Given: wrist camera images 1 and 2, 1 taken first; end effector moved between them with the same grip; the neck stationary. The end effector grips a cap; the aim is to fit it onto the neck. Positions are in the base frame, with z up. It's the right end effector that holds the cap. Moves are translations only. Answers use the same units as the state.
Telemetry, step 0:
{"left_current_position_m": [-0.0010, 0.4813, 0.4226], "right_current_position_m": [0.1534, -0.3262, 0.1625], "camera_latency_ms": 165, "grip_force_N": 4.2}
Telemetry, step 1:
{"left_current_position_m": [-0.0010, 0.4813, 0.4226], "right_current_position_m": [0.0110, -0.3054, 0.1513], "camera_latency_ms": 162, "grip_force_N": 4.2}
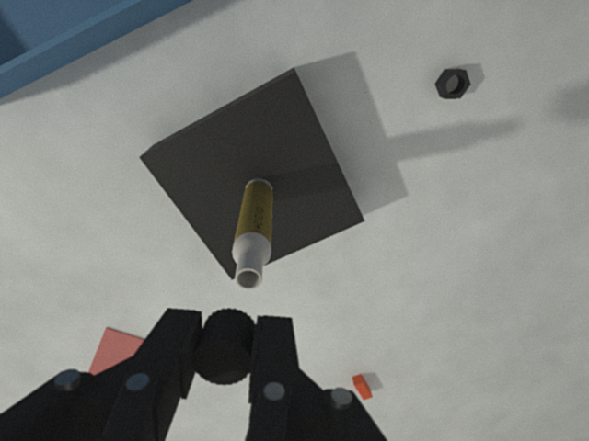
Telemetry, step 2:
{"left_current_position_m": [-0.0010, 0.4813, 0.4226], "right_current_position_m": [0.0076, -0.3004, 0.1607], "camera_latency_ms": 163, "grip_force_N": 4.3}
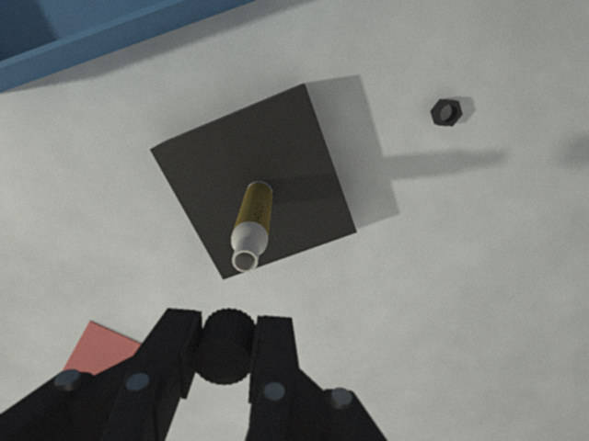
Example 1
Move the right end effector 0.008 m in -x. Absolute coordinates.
[-0.0004, -0.3004, 0.1607]
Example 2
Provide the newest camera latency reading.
163 ms
